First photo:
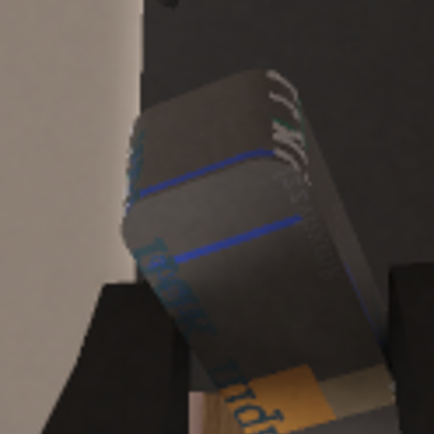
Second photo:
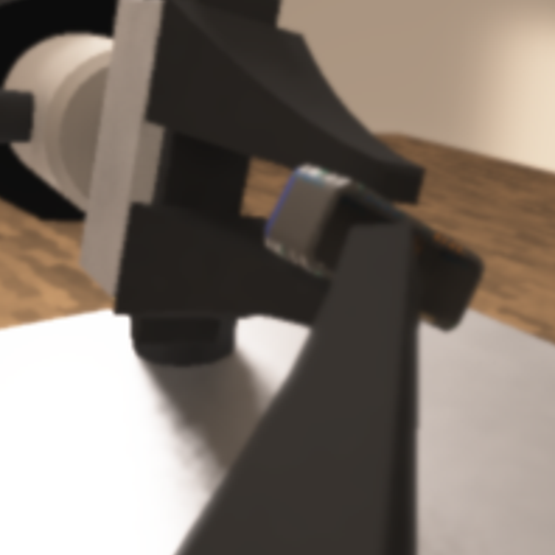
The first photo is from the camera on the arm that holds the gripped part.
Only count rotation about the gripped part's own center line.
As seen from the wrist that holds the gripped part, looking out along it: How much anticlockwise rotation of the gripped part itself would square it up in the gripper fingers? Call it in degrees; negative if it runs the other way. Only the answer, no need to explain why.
-18
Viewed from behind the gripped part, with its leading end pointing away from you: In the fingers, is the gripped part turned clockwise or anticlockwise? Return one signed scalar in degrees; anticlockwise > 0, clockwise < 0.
+18
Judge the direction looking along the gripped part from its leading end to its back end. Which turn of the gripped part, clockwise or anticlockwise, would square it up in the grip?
anticlockwise
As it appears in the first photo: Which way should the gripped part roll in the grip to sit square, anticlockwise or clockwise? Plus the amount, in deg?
18° clockwise
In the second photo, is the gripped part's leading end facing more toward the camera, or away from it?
toward
